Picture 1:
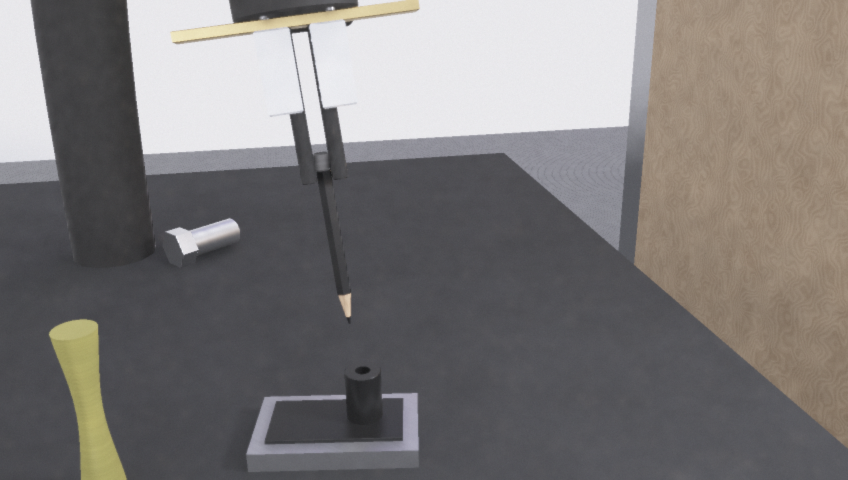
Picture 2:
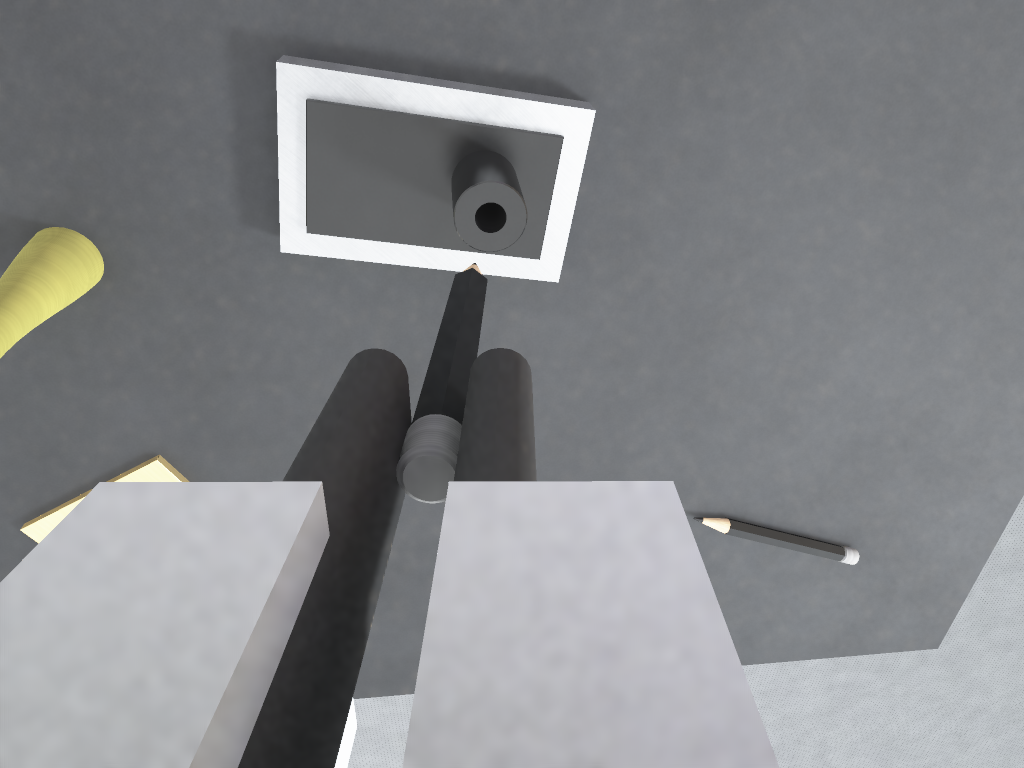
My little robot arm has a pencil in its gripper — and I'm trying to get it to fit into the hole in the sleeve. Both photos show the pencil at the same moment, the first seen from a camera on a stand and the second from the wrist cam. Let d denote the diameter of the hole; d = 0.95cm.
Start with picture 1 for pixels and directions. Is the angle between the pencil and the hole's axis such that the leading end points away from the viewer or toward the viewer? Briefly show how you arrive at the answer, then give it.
If it were straight, the pencil would be seen about 63° from end-on
It's seen about 72° from end-on
Its back end leans 72 - 63 = 9° away from the viewer, so its leading end points toward the viewer
So: toward
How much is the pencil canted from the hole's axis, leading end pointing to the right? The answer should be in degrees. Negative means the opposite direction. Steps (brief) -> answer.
Leading end at [349, 323]
50 mm back along its center line: [335, 241]
If it were straight, that would be at [345, 244]
The difference has a component of 9.7 px to the left
At about 1.77 px/mm, that's 9.7 / 1.77 = 5.5 mm
Its back end leans asin(5.5 / 50) = 6° that way, so its leading end points to the right
So: +6
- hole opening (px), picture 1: [362, 370]
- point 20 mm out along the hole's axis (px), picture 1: [361, 340]
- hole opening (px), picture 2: [490, 217]
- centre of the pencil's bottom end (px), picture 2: [474, 264]
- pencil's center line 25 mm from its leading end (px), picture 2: [468, 294]
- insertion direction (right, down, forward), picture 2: [-0.09, -0.56, 0.82]
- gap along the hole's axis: 32.1 mm
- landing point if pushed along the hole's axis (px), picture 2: [469, 219]
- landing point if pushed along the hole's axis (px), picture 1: [352, 371]
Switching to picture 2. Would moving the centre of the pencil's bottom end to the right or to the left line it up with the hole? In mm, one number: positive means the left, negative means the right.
-6.3
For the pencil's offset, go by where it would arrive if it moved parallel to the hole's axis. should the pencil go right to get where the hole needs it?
yes
